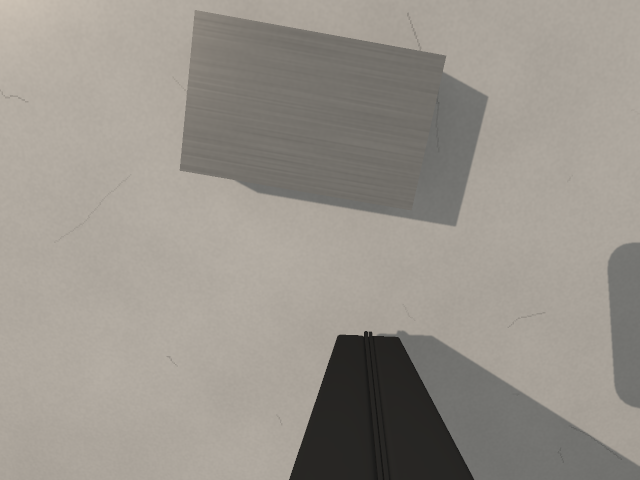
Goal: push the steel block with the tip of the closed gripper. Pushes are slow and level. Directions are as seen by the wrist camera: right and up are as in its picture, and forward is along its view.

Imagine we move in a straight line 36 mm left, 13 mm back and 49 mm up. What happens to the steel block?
It slides, and turns clockwise by about 30° (seen from above).

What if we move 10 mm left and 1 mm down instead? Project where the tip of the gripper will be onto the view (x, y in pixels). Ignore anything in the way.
(318, 357)

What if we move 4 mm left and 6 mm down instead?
(347, 385)
